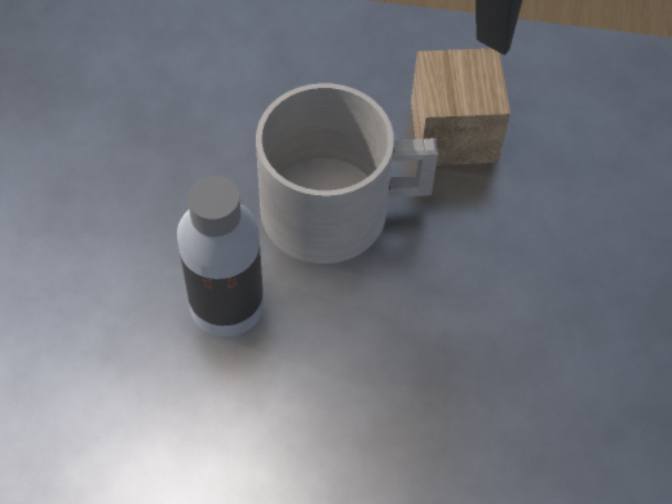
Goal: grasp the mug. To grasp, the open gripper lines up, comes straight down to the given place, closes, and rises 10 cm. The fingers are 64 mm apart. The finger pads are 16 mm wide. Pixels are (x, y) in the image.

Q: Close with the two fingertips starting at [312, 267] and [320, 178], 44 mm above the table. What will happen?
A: It's held firmly, and lifts cleanly.
